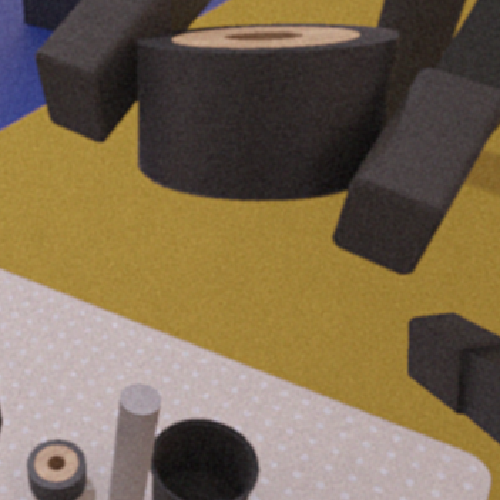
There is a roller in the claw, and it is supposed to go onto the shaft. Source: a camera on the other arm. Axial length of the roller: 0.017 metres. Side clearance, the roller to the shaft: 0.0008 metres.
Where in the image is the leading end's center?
(253, 167)
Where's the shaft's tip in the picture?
(140, 398)
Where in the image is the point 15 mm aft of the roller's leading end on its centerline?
(261, 52)
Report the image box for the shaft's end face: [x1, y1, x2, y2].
[119, 383, 161, 414]
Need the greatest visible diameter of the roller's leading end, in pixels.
240 px
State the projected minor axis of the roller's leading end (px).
63 px
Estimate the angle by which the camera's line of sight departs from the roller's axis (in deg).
75 deg
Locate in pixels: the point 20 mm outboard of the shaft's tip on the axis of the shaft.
(152, 321)
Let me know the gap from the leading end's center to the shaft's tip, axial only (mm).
53.4 mm
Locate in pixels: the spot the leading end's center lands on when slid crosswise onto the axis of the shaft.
(177, 147)
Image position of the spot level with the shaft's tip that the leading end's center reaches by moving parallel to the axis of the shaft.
(194, 420)
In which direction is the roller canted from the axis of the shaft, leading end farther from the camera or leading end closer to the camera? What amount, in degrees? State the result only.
Closer, 12 deg
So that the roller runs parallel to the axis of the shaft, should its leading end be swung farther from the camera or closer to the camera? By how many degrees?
Farther, 12 deg
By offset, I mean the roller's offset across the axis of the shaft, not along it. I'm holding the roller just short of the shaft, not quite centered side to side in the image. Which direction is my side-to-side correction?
Leftward.
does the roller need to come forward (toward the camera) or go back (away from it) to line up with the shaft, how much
back, 2.8 mm
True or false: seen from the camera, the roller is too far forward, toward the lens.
True
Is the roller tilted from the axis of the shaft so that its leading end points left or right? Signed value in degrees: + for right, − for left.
+8
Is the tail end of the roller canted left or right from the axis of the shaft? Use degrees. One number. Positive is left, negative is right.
+8
